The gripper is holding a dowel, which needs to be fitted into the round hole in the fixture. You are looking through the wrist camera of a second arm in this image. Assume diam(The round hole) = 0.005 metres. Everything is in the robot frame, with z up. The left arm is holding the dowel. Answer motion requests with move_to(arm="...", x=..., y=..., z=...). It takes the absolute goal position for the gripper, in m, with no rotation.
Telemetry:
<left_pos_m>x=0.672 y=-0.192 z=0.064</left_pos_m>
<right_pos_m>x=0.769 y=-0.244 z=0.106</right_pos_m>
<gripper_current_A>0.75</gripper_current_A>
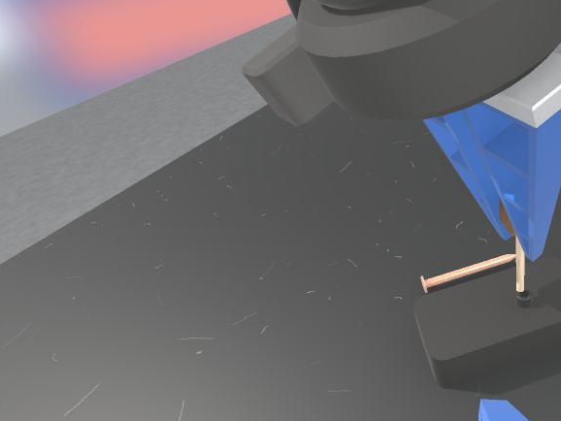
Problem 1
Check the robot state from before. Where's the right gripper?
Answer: x=0.769 y=-0.244 z=0.106
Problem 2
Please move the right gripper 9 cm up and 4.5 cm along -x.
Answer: move_to(arm="right", x=0.724, y=-0.244, z=0.196)
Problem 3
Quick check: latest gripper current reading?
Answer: 0.75 A
